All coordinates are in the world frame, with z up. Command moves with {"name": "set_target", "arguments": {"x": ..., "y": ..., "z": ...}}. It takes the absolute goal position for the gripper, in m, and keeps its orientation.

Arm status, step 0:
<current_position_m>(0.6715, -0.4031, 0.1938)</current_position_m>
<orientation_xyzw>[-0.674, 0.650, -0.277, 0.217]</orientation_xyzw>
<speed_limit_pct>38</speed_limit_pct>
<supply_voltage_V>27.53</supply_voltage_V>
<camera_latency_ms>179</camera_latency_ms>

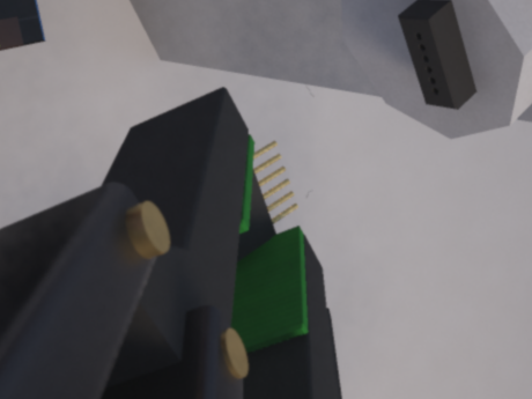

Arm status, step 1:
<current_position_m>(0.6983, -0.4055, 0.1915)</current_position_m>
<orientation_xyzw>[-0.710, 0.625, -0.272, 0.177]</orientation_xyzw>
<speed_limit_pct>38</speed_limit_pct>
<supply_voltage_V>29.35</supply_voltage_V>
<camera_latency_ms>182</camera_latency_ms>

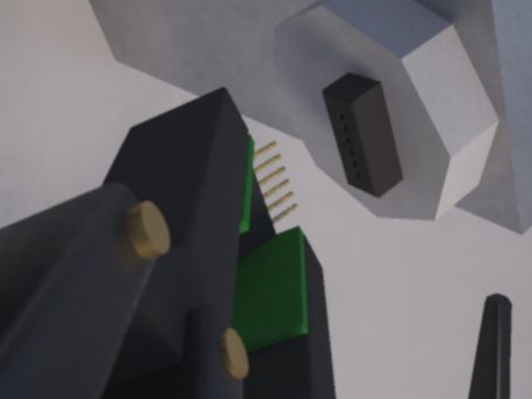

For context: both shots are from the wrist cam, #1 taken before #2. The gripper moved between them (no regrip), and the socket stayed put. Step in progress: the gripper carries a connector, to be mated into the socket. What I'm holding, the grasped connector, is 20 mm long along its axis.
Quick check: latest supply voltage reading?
29.35 V

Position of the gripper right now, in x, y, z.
(0.6983, -0.4055, 0.1915)
